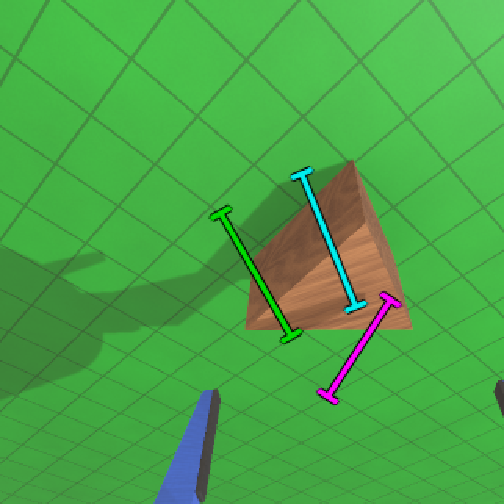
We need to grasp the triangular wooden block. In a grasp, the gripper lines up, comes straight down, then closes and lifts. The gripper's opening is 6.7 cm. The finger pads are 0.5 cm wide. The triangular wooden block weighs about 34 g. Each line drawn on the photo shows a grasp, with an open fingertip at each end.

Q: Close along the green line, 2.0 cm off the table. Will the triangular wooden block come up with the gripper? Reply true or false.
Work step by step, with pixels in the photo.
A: Open fingertips: (220, 213) and (291, 336)
Way in: clear.
The fingers overlap it by 2.1 cm from their tips.
Width at the pads: 0.6 cm
Once gripped, the pads press on it about 25° from head-on.
Weight: about 34 g
Center of mass: (335, 260), 3.1 cm horizontally from the middle of where it's gripped
The pads can hold that.
Answer: true
